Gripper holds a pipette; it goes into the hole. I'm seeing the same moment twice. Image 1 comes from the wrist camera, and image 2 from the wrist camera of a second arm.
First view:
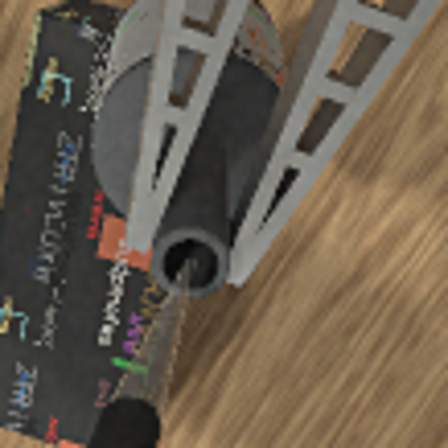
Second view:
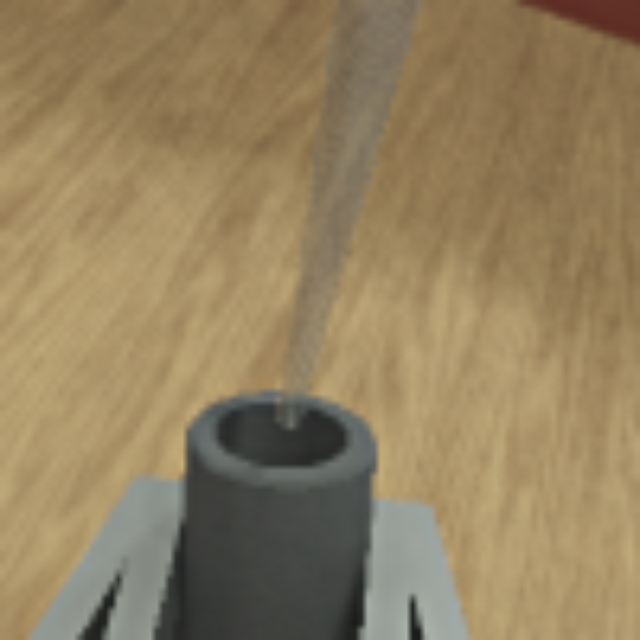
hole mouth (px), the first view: (190, 264)
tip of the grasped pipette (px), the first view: (190, 261)
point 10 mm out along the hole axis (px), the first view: (190, 291)
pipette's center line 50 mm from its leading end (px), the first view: (131, 422)
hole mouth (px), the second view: (281, 434)
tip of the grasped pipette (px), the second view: (287, 422)
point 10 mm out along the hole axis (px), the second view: (288, 308)
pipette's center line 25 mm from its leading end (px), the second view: (356, 97)
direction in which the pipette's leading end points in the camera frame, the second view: [-0.19, 0.97, 0.16]
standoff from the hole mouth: 2 mm
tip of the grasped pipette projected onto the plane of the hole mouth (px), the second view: (286, 443)
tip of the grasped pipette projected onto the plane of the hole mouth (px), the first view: (191, 257)

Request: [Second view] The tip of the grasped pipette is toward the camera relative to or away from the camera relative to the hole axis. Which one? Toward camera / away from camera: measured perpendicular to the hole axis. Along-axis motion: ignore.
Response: toward

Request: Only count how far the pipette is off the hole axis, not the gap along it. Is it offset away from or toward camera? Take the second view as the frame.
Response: Toward

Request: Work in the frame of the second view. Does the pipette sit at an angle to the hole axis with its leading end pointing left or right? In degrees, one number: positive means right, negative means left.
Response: -8.4

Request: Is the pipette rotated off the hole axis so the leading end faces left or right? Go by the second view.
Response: left

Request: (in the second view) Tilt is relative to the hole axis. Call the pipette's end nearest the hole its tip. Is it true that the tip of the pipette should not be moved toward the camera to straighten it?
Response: Yes

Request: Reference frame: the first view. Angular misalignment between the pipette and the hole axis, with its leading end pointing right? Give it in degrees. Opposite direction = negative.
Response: 9.0

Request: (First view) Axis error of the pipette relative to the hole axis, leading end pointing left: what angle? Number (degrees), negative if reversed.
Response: -9.0
